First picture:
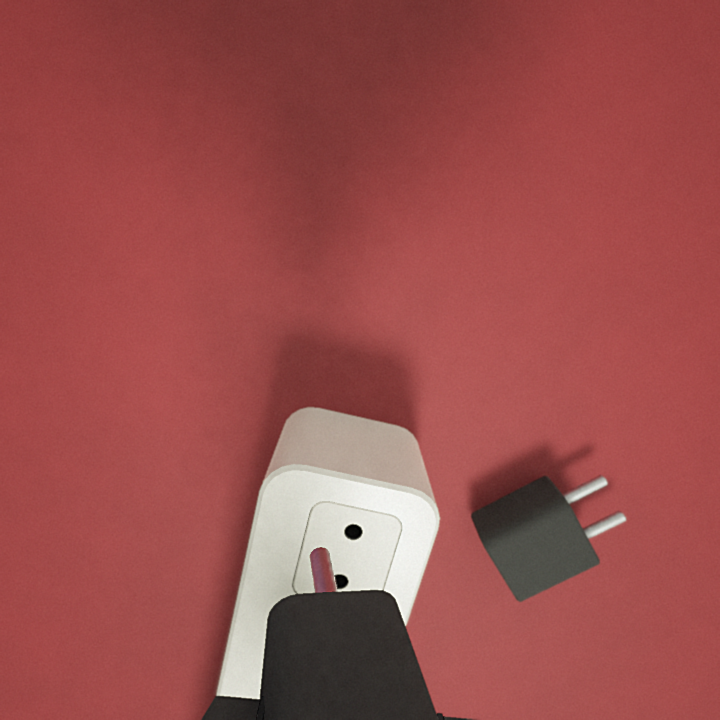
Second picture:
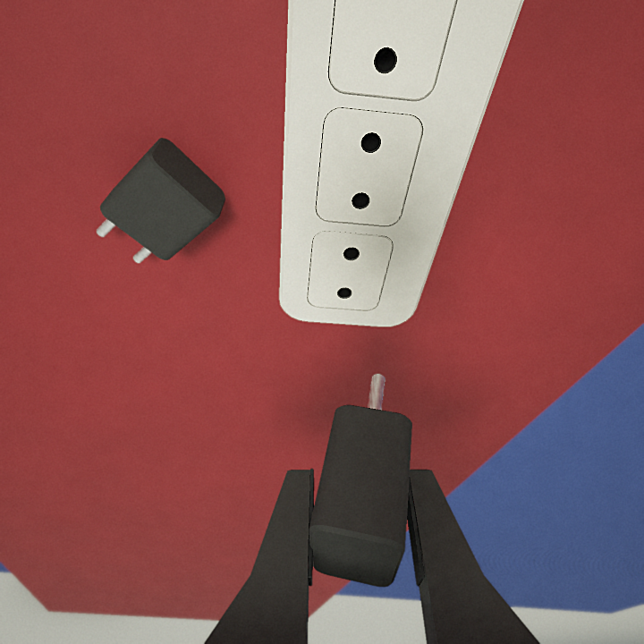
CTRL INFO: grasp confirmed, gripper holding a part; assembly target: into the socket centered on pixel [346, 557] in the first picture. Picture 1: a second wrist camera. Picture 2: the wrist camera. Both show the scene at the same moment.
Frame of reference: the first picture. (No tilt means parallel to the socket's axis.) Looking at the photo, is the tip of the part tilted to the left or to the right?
To the left.

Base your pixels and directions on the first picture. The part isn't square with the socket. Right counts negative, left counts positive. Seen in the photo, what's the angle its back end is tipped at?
-11°

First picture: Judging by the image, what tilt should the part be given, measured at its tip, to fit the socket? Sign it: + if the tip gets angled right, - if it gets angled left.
11°

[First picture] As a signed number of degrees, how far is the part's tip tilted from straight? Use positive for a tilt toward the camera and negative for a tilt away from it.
+2°

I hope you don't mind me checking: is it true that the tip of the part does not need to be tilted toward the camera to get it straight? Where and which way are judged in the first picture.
Yes

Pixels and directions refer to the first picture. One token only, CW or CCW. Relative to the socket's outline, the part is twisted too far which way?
CCW

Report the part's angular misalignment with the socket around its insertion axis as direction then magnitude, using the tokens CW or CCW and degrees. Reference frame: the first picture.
CCW 6

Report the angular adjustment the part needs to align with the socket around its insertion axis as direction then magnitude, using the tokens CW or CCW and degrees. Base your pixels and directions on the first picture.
CW 6

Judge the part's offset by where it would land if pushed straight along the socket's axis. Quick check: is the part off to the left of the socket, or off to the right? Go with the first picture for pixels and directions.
It's off to the left.

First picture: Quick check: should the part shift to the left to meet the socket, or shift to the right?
It should shift to the right.

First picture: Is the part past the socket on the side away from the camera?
No

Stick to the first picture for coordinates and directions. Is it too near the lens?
Yes

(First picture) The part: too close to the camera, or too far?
Too close
